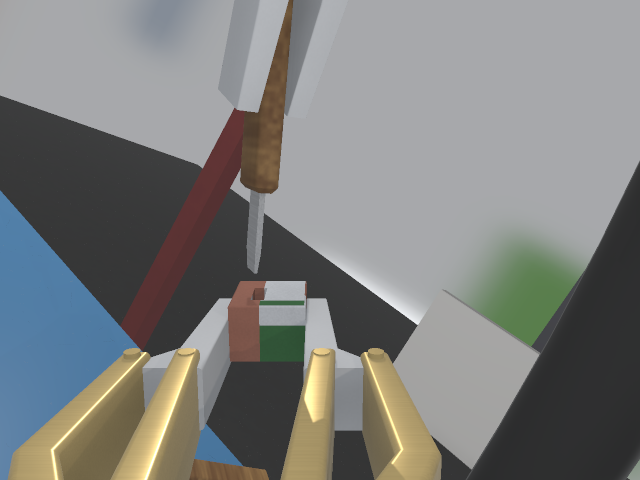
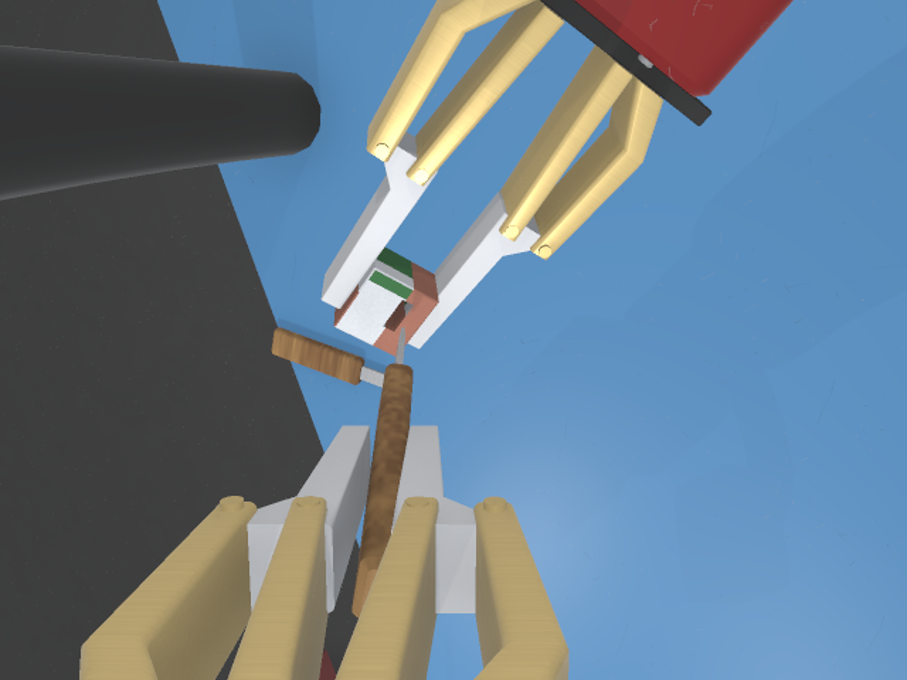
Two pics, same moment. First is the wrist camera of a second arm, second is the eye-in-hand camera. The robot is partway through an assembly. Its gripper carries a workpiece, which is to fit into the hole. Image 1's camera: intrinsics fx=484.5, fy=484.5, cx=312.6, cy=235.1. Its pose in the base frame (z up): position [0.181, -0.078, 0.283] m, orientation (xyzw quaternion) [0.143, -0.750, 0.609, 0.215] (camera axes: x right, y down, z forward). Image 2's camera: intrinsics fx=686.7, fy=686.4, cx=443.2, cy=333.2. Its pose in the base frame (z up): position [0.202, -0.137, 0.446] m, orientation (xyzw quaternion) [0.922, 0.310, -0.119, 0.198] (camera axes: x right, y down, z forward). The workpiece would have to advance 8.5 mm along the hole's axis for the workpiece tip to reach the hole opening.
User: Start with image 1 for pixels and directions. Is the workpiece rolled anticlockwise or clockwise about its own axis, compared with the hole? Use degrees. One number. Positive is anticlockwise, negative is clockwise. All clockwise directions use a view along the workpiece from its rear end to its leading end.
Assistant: 24
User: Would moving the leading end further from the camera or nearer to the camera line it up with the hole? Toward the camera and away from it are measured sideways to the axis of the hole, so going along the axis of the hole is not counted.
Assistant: Nearer
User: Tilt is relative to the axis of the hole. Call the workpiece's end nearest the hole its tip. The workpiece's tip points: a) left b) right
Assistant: a
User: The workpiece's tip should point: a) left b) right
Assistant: b
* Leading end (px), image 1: x=252, y=270
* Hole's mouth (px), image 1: x=259, y=293
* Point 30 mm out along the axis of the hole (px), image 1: x=257, y=215
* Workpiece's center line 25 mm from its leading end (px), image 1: x=256, y=204
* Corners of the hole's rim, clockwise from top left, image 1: x=254, y=287, x=267, y=287, x=263, y=300, x=250, y=300
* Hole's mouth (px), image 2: x=398, y=316
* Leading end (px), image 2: x=401, y=337
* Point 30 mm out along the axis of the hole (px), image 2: x=401, y=364
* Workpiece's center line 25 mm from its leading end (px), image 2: x=397, y=378
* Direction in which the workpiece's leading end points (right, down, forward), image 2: [0.00, -0.54, 0.84]
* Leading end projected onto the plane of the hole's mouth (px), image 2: x=400, y=324
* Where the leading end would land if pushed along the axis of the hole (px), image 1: x=252, y=291
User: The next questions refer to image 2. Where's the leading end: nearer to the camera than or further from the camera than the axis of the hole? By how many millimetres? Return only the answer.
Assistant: 3.9 mm further
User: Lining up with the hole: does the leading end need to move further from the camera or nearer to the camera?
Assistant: Nearer
